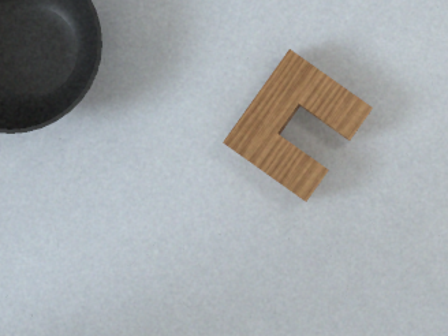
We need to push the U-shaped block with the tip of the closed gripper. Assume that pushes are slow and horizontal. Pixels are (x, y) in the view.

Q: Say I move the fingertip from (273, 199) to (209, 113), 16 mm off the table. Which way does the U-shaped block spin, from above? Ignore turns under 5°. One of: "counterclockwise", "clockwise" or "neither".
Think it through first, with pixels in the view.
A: In the view, it goes mostly up.
The center of mass is at (294, 123).
The push's line passes left of the center of mass.
Pushing up, left of the center of mass, turns it clockwise.
Answer: clockwise
